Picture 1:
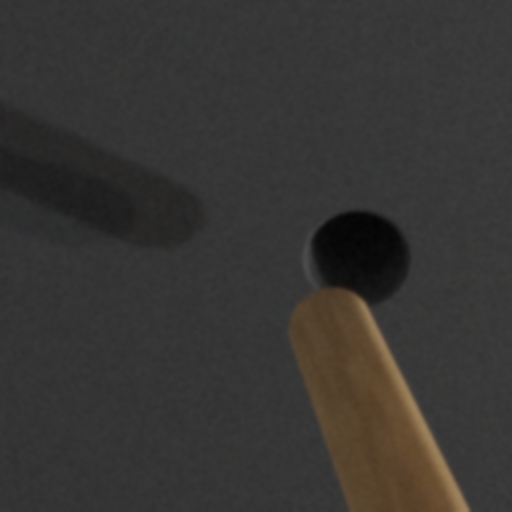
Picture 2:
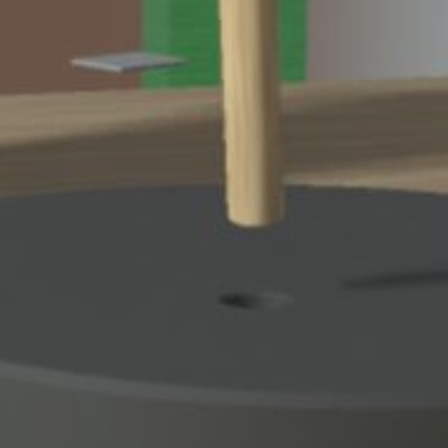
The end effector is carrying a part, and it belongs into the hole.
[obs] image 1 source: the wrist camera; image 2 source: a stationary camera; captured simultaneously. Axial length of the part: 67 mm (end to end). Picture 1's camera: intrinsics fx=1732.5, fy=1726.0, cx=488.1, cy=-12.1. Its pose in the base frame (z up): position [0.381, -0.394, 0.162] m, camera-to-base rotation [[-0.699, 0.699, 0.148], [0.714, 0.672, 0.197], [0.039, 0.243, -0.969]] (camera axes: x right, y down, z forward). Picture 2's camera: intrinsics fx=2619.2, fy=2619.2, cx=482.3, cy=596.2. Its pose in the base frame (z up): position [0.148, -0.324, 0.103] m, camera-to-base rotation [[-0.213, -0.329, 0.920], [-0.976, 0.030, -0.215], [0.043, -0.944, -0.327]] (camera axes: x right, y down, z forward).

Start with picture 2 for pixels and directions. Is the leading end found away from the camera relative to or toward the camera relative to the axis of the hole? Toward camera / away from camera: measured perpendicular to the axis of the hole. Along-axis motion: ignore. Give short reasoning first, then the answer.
Picture 2: leading end at (256, 214), hole at (256, 300)
Picture 1: leading end at (330, 327), hole at (356, 258)
Let g be the gap along the axis, d the offset away from picture 2's camera, and s the offset to the right in picture 2
s ≈ -0.2 mm
In picture 2 it looks 9.0 mm out along the axis: 0.98 g + 0.22 d = 9.0
In picture 1 it looks -1.4 mm across the axis (right is positive): -0.73 d - 0.69 s = -1.4
Solving: g = 8.7 mm, d = 2.1 mm
Answer: away
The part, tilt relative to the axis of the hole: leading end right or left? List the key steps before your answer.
Leading end at (256, 214)
20 mm back along its center line: (250, 33)
If it were straight, that would be at (259, 24)
The difference has a component of 9.0 px left
At about 9.72 px/mm, that's 9.0 / 9.72 = 0.9 mm
Its tail end leans asin(0.9 / 20) = 3° that way, so its leading end points right
Answer: right
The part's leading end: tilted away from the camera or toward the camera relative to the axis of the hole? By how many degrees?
12° away
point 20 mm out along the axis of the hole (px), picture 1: (346, 380)
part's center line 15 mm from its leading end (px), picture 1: (364, 407)
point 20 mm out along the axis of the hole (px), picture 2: (259, 112)
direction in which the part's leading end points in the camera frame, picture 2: [-0.01, 0.85, 0.52]
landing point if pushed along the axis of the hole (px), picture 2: (255, 295)
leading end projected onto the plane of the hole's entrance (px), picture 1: (335, 277)
